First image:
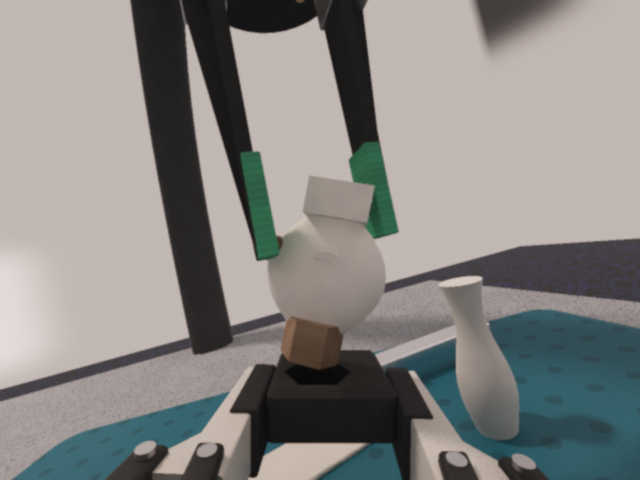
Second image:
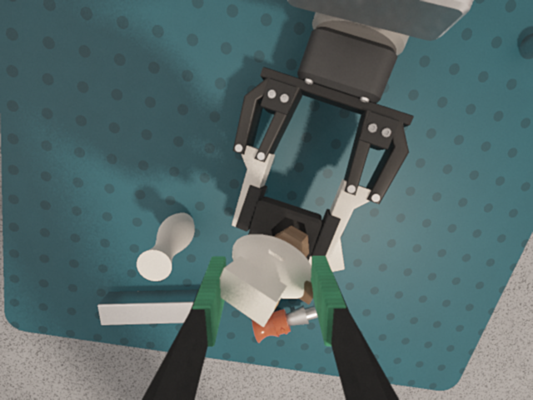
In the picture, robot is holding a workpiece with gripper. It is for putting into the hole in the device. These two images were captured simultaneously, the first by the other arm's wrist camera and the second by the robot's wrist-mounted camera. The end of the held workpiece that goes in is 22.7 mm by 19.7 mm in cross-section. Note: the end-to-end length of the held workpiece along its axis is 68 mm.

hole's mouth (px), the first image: [317, 371]
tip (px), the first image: [308, 358]
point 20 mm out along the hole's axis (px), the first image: [317, 317]
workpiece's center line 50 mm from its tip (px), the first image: [333, 230]
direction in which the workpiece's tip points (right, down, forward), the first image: [-0.20, 0.98, -0.09]
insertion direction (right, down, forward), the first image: [-0.01, 1.00, -0.03]
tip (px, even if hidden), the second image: [293, 242]
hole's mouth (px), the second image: [289, 236]
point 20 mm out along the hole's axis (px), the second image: [285, 247]
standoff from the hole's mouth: 4 mm
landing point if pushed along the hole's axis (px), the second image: [293, 240]
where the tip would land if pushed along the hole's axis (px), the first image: [308, 369]

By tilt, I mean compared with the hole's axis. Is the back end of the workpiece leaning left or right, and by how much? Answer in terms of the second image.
Left, 11°

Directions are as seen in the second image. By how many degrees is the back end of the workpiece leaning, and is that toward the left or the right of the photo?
11°, toward the left.

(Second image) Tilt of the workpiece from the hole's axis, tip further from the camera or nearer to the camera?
nearer

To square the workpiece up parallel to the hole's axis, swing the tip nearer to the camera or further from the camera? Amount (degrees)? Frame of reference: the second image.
further, 3°

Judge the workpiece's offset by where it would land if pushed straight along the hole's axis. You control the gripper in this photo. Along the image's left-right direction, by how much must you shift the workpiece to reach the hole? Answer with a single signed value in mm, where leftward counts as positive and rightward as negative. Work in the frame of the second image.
+3 mm

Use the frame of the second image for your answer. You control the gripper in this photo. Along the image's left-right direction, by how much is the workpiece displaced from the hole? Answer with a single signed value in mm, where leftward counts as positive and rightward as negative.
-3 mm

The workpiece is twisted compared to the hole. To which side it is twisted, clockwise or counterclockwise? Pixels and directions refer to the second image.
Clockwise

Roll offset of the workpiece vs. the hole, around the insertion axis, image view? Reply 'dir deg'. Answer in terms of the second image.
cw 8

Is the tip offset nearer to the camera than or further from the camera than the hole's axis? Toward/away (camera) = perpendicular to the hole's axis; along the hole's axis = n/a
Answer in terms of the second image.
further

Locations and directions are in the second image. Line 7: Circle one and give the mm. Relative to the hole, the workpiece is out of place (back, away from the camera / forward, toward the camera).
Back, away from the camera, 2 mm

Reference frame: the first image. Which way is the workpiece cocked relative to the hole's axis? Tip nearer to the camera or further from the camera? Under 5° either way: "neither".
neither

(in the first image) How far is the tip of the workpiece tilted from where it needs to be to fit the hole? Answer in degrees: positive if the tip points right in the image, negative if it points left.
-11°

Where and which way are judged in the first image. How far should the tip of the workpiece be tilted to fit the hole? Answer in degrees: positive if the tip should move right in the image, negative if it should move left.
+11°
